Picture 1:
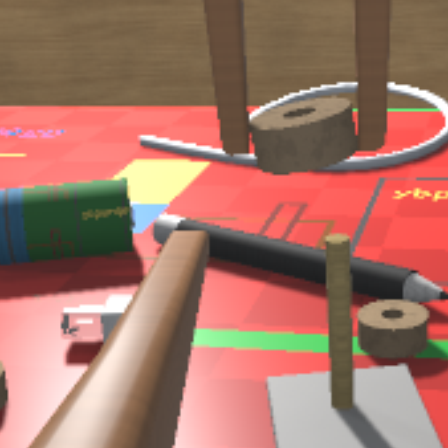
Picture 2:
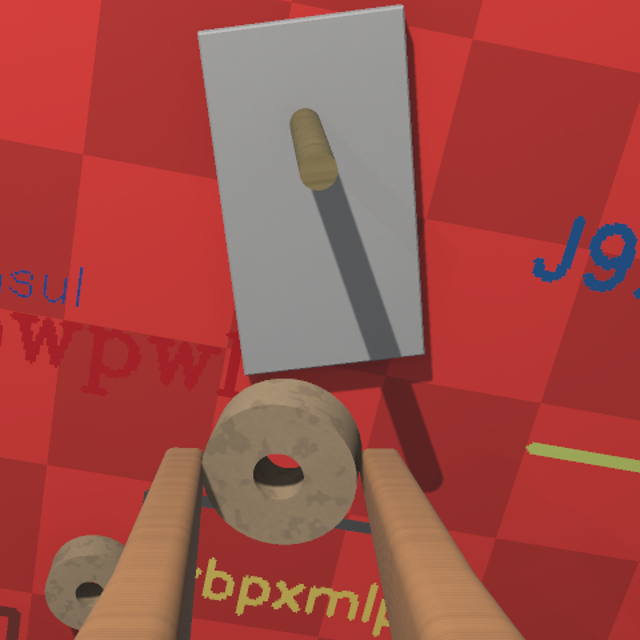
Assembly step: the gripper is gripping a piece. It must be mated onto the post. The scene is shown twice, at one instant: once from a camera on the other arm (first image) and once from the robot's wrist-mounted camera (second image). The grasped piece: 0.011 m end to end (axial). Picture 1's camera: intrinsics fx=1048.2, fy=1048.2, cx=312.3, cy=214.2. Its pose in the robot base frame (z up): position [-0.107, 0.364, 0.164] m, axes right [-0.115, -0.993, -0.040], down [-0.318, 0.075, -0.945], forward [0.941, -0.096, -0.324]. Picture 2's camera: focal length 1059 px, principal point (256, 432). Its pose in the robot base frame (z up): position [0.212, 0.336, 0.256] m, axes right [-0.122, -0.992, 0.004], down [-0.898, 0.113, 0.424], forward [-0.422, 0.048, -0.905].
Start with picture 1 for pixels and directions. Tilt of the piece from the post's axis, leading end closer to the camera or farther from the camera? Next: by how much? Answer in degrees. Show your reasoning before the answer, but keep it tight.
If it were straight, the piece would be seen about 74° from end-on
It's seen about 75° from end-on
Its rear end leans 75 - 74 = 1° farther from the camera, so its leading end points closer to the camera
So: closer, 1°
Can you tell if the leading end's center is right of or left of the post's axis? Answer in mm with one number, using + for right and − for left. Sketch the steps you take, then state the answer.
Leading end at (308, 157), post at (337, 238)
Gap along the axis ≈ 35.2 mm
Pushed straight on, it lands at (314, 292)
Its miss has a component of 24.5 px left
Scale that way ≈ 3.72 px/mm
Offset = 24.5 / 3.72 = 6.6 mm
So: -6.6
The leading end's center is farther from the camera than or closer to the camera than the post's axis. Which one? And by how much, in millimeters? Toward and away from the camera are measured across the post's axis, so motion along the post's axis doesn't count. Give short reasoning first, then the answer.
Leading end at (308, 157), post at (337, 238)
Gap along the axis ≈ 35.2 mm
Pushed straight on, it lands at (314, 292)
Its miss has a component of 53.2 px closer to the camera
Scale that way ≈ 1.37 px/mm
Offset = 53.2 / 1.37 = 38.8 mm
So: closer, 38.8 mm
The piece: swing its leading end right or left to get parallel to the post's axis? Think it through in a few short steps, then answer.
Leading end at (308, 157)
10 mm back along its center line: (300, 117)
If it were straight, that would be at (307, 116)
The difference has a component of 6.9 px left
At about 4.21 px/mm, that's 6.9 / 4.21 = 1.6 mm
Its rear end leans asin(1.6 / 10) = 9° that way, so its leading end points right
So: left
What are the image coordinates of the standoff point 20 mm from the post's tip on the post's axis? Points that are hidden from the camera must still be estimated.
(334, 171)
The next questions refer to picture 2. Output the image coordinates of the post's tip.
(318, 171)
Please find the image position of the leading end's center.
(287, 446)
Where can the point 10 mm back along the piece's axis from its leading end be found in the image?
(279, 473)
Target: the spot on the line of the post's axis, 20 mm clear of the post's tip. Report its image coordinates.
(325, 195)
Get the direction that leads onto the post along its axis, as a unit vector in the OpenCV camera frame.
[0.00, -0.42, 0.91]
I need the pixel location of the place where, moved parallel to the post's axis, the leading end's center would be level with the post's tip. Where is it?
(282, 369)
